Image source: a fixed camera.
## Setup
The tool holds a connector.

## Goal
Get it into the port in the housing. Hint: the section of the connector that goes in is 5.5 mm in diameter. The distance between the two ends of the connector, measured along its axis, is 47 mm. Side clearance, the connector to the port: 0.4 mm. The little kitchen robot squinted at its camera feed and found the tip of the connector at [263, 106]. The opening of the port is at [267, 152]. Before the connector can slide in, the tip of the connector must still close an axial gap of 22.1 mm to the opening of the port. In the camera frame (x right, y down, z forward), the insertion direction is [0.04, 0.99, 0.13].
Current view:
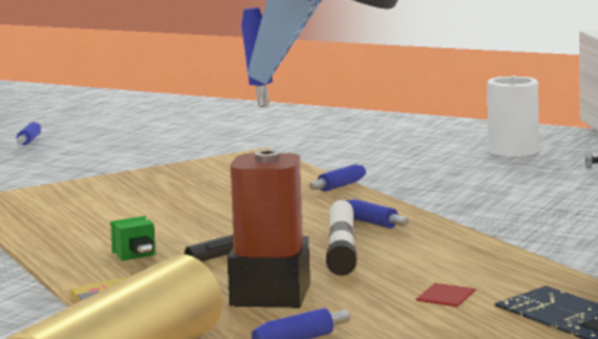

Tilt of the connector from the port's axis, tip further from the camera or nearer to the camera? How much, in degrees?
1° nearer
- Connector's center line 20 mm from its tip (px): [258, 64]
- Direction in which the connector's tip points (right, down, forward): [0.13, 0.99, 0.11]
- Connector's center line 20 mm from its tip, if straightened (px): [262, 64]
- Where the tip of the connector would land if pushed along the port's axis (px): [265, 151]
